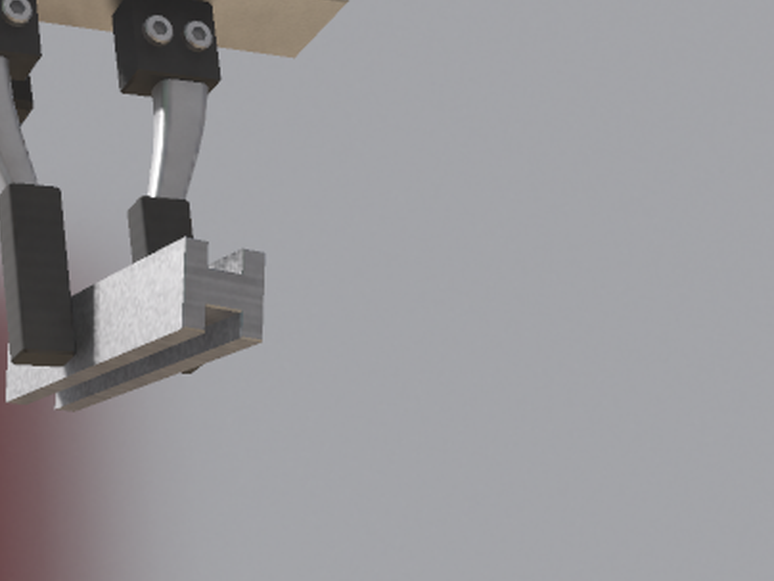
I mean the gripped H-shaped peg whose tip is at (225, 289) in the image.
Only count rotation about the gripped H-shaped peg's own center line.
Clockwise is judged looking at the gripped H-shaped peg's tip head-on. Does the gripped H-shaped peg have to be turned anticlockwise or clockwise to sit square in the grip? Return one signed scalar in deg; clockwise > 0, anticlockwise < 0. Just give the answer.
-5

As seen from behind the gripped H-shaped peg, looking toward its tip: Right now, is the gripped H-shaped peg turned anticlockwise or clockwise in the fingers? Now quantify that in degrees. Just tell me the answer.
5° anticlockwise

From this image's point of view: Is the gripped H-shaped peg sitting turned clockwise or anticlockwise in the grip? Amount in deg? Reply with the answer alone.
5° clockwise

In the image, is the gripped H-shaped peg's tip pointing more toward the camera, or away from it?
Toward
